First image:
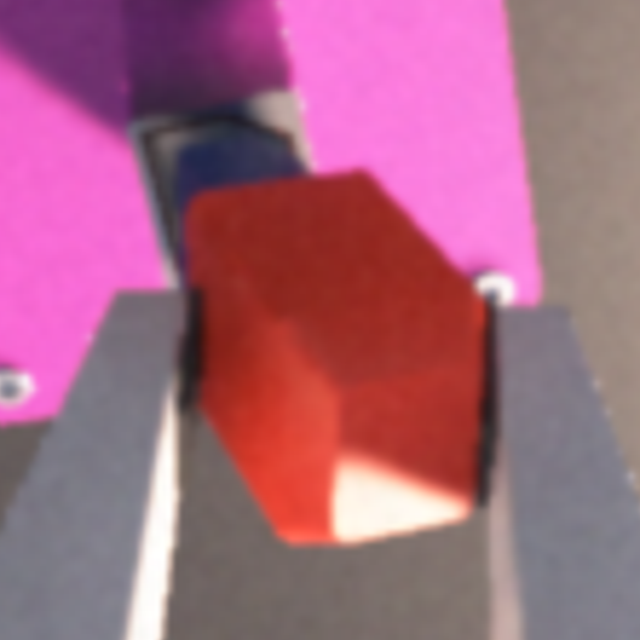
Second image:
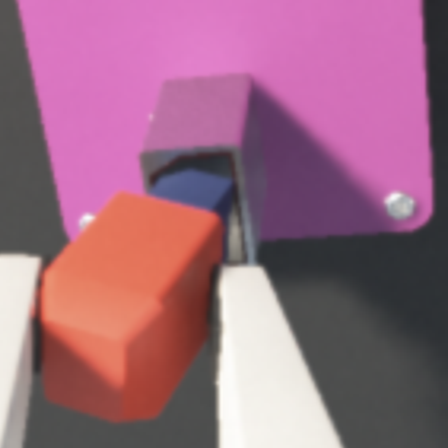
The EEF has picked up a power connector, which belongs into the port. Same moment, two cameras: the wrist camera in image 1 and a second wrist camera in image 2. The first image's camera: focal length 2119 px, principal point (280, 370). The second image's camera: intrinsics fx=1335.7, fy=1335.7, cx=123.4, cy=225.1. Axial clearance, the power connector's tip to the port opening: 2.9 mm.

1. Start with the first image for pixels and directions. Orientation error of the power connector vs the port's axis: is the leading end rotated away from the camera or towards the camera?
Away

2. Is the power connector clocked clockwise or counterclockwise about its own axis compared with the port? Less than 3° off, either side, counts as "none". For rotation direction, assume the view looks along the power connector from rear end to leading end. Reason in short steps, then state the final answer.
Across its leading end, its midline runs from (177, 238) to (297, 218)
Matched to the port, that would run from (178, 249) to (296, 207)
So it's rolled about 11° clockwise
Answer: Clockwise

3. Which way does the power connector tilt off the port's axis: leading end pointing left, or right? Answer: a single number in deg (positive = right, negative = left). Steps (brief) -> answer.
Leading end at (237, 228)
30 mm back along its center line: (362, 392)
If it were straight, that would be at (262, 425)
The difference has a component of 103.4 px right
At about 12.73 px/mm, that's 103.4 / 12.73 = 8.1 mm
Its rear end leans asin(8.1 / 30) = 16° that way, so its leading end points left
Answer: -16
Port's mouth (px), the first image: (234, 211)
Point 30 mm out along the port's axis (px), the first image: (258, 404)
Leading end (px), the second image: (195, 221)
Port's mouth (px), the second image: (197, 212)
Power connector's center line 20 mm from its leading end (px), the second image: (142, 292)
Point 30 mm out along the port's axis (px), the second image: (174, 319)
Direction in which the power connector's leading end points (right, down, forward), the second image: [0.41, -0.50, 0.76]
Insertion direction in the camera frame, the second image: [0.15, -0.49, 0.86]
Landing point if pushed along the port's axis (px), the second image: (197, 212)
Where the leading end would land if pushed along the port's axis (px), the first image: (235, 211)

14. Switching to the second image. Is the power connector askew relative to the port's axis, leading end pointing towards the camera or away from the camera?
Towards
